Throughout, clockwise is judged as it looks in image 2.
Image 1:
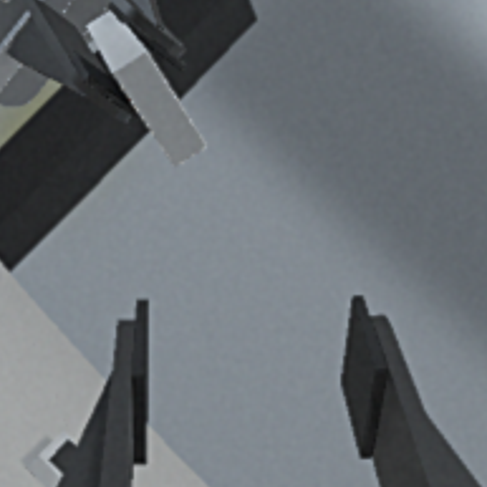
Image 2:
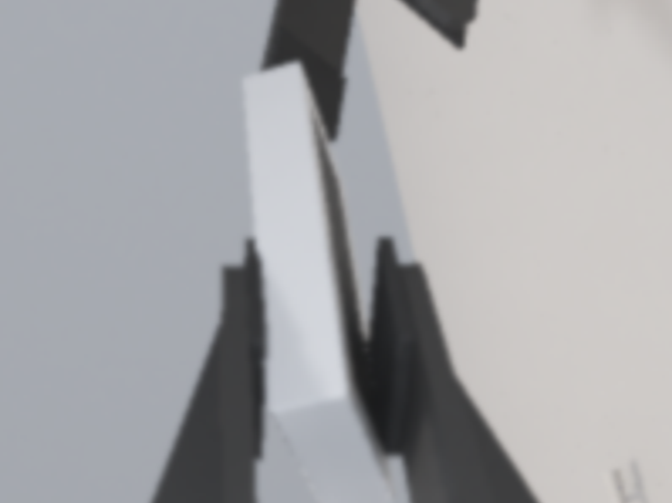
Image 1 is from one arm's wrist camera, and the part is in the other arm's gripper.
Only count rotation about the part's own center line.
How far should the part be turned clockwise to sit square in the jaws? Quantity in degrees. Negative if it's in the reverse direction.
+19
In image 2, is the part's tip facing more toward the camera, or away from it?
Away
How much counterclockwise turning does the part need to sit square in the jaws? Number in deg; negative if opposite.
-19
